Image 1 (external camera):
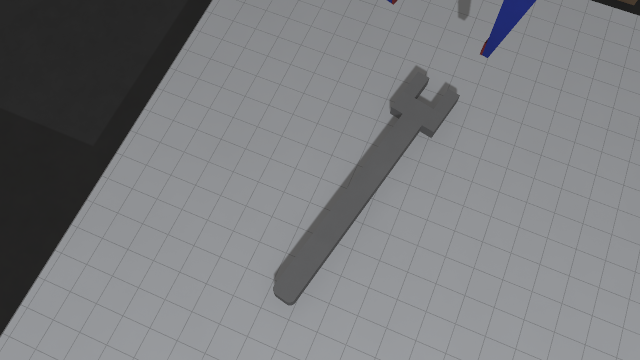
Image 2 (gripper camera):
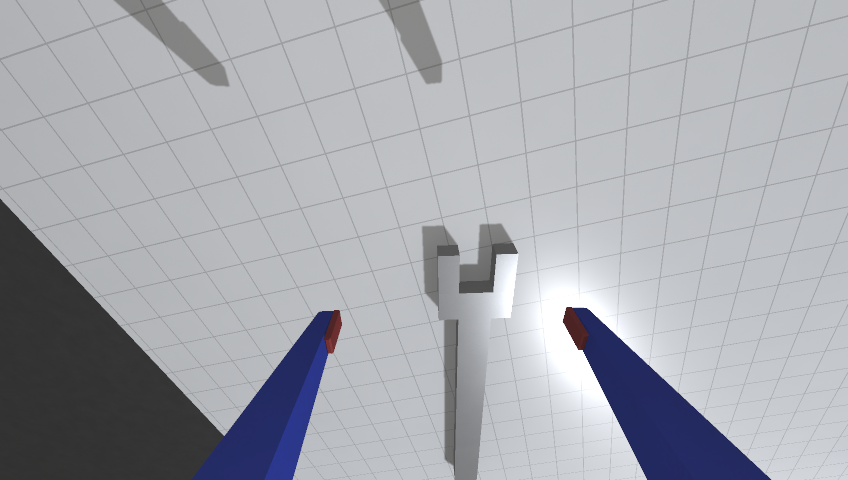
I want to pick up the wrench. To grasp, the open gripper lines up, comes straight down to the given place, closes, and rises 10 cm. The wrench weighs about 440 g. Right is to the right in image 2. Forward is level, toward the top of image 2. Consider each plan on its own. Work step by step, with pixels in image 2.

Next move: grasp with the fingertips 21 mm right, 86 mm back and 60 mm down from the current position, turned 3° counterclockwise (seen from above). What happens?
Open fingertips: (409, 356) and (532, 349)
Their height above the table: 6 mm
Way in: clear.
The fingers overlap it by 5 mm from their tips.
Width at the pads: 18 mm
Once gripped, the pads press on it head-on.
Weight: about 440 g
Center of mass: (469, 379), 26 mm horizontally from the middle of where it's gripped
The pads can hold that.
Answer: It's held firmly, and lifts cleanly.

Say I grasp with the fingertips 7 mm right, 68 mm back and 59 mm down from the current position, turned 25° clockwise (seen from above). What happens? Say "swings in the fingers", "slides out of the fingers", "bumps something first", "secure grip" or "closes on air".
Open fingertips: (390, 313) and (505, 352)
Their height above the table: 7 mm
Way in: clear.
The fingers overlap it by 5 mm from their tips.
Width at the pads: 25 mm
Once gripped, the pads press on it about 30° from head-on.
Weight: about 440 g
Center of mass: (469, 379), 37 mm horizontally from the middle of where it's gripped
That's more twist than the pads can resist.
Answer: swings in the fingers
